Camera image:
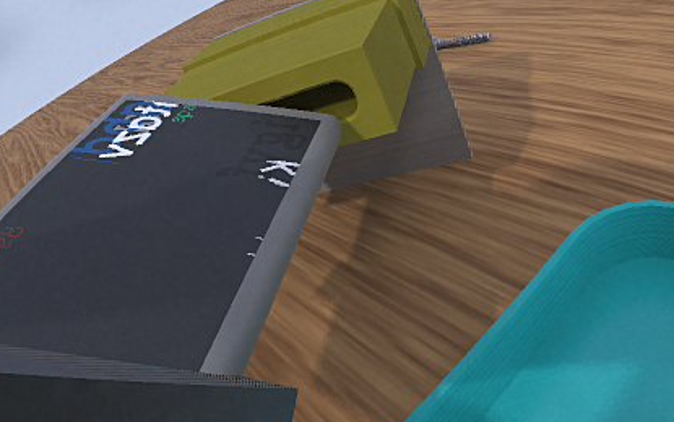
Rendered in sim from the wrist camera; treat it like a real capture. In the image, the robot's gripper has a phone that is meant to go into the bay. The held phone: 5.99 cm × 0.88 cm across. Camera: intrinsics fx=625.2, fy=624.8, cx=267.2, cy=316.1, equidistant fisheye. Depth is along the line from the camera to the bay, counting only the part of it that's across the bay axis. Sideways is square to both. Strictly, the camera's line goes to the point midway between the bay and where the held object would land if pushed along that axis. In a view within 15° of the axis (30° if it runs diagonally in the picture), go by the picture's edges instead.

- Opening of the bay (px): (247, 130)
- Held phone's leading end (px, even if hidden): (226, 115)
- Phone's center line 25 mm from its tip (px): (190, 161)
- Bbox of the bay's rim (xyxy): [155, 85, 356, 170]
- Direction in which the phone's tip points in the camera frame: [0.27, -0.66, 0.70]
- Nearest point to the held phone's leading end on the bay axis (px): (243, 135)
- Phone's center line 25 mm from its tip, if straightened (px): (188, 162)
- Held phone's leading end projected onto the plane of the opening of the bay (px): (230, 111)
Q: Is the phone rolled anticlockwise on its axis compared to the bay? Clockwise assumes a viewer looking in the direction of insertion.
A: No
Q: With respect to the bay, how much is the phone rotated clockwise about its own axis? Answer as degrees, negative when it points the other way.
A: 26.5
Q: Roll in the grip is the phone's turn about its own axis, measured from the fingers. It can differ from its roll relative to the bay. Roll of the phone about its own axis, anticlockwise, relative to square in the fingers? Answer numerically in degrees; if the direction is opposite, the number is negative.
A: -2.2
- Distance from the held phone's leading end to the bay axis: 6.8 mm
